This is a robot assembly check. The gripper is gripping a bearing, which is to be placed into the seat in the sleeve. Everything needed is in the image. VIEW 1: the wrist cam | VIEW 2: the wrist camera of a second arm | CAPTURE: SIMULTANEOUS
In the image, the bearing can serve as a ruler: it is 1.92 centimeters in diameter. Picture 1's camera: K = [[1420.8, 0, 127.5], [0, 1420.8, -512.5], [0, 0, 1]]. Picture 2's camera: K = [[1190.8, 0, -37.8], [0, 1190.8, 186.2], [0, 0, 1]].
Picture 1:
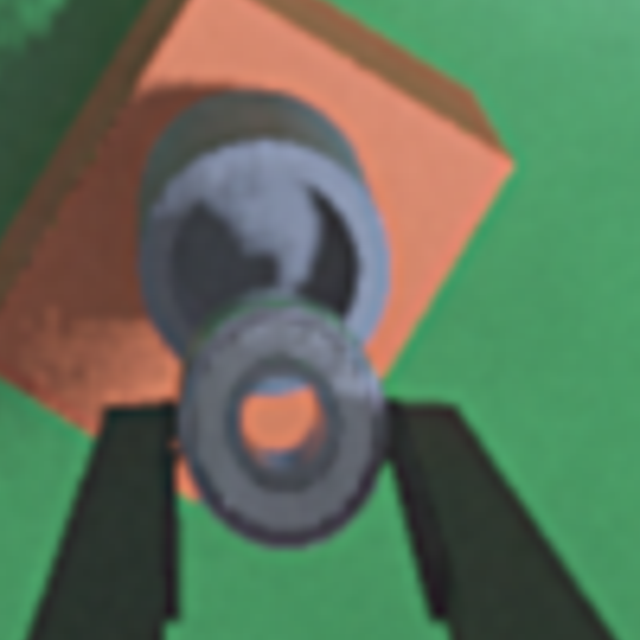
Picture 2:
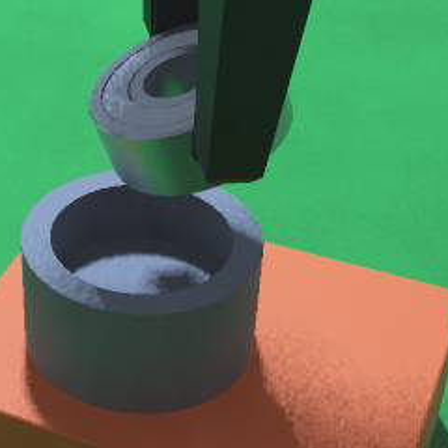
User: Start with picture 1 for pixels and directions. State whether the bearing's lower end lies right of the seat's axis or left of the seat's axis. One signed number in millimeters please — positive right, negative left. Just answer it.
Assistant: -1.2
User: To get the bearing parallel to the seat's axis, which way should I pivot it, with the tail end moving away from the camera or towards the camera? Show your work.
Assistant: Leading end at [275, 404]
10 mm back along its center line: [285, 430]
If it were straight, that would be at [286, 476]
The difference has a component of 40.4 px towards the camera
At about 11.46 px/mm, that's 40.4 / 11.46 = 3.5 mm
Its tail end leans asin(3.5 / 10) = 20° that way, so its leading end points away from the camera
So: Away
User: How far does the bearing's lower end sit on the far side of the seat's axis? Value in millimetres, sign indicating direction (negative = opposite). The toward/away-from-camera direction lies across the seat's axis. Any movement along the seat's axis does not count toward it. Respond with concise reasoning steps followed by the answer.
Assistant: Picture 1: leading end at [275, 404], seat at [264, 269]
Picture 2: leading end at [200, 133], seat at [140, 235]
Let g be the gap along the axis, d the offset away from picture 1's camera, and s the offset to the right in picture 1
s ≈ -1.2 mm
In picture 1 it looks 11.2 mm out along the axis: 0.48 g + 0.88 d + 0.01 s = 11.2
In picture 2 it looks 10.8 mm out along the axis: 0.8 g + 0.21 d + 0.57 s = 10.8
Solving: g = 12.9 mm, d = 5.7 mm
So: 5.7
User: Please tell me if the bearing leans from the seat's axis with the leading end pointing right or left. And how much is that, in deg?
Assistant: 3° left
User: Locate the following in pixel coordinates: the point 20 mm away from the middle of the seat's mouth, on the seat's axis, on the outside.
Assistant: [285, 388]
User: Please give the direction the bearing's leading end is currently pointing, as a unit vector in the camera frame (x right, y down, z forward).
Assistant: [0.00, 0.37, 0.93]
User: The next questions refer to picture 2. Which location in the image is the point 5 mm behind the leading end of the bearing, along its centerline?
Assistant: [185, 95]
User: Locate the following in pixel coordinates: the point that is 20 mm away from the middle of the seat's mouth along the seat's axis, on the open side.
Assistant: [145, 76]
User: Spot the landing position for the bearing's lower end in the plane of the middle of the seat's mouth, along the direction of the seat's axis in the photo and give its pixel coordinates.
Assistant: [194, 233]
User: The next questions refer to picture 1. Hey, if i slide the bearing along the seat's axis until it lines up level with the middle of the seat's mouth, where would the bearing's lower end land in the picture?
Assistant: [262, 325]
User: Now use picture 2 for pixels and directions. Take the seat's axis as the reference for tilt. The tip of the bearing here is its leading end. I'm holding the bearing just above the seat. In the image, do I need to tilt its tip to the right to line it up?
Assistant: No
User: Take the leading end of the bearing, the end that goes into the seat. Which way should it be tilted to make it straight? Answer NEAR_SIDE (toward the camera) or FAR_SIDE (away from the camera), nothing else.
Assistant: NEAR_SIDE
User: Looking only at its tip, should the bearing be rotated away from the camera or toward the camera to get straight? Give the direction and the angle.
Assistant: Toward the camera, 5°
